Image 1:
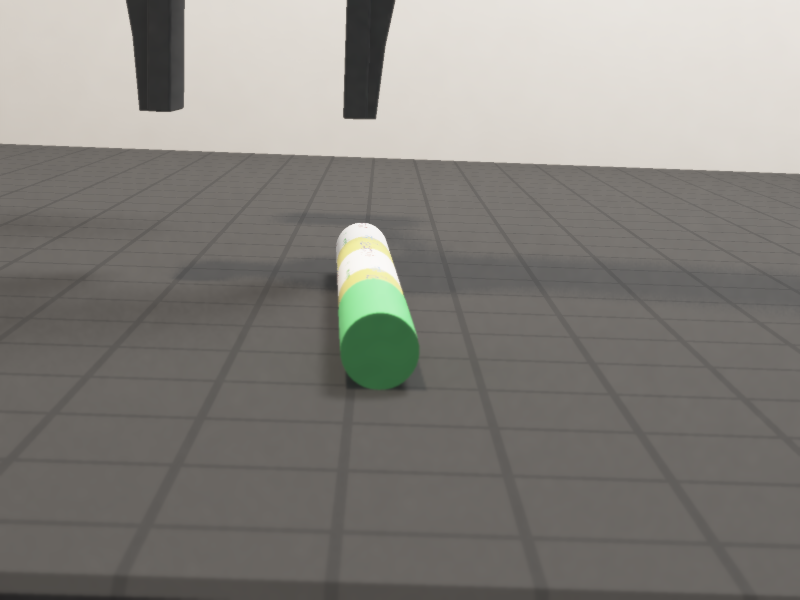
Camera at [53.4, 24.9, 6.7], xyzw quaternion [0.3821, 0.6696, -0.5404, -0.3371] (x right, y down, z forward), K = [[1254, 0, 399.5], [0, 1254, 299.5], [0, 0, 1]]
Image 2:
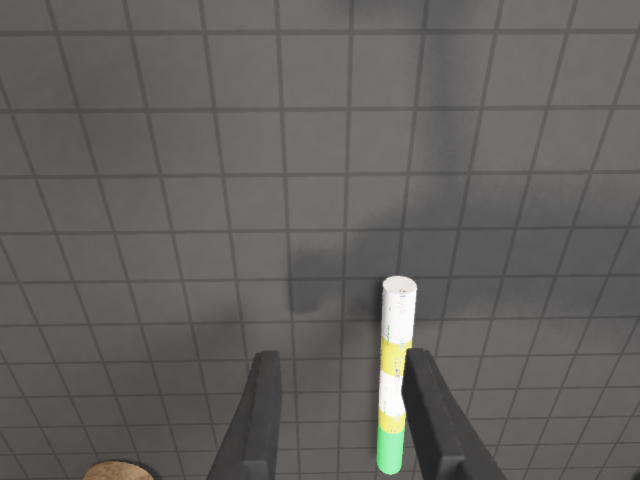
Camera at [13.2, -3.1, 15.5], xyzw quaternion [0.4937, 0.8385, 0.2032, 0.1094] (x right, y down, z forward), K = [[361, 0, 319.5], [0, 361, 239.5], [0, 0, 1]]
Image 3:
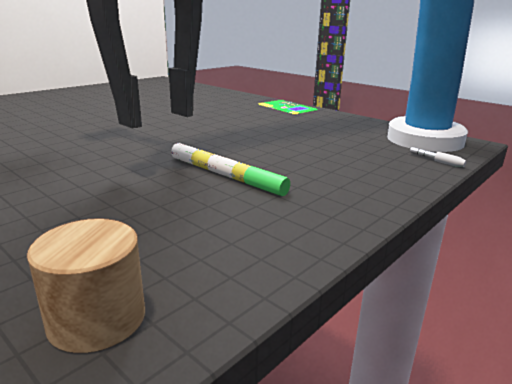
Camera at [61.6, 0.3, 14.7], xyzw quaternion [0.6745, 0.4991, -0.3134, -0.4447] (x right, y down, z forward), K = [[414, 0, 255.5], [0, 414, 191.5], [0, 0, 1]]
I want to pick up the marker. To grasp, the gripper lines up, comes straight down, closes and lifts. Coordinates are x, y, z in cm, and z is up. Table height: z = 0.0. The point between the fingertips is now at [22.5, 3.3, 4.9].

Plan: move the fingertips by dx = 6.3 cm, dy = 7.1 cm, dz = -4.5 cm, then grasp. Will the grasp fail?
No

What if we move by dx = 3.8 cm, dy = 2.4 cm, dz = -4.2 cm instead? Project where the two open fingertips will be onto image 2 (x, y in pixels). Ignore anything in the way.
[295, 372] and [382, 371]

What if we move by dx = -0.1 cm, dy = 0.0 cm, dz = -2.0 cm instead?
[285, 337] and [393, 335]

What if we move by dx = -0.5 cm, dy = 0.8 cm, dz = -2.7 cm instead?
[306, 326] and [410, 324]

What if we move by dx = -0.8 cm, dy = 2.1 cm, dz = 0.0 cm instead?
[336, 378] and [456, 376]
